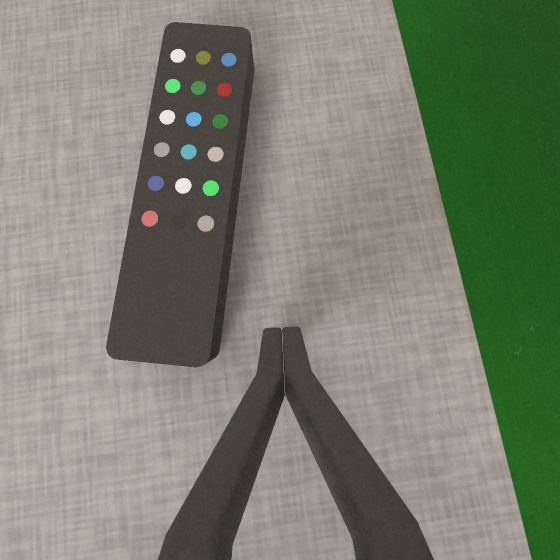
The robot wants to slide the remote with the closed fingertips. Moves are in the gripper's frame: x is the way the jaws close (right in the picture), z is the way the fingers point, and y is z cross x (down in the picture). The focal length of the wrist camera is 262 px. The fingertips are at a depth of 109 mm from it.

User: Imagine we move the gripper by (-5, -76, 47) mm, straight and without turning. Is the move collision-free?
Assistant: Yes

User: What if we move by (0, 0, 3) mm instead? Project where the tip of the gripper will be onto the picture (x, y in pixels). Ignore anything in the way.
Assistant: (282, 336)
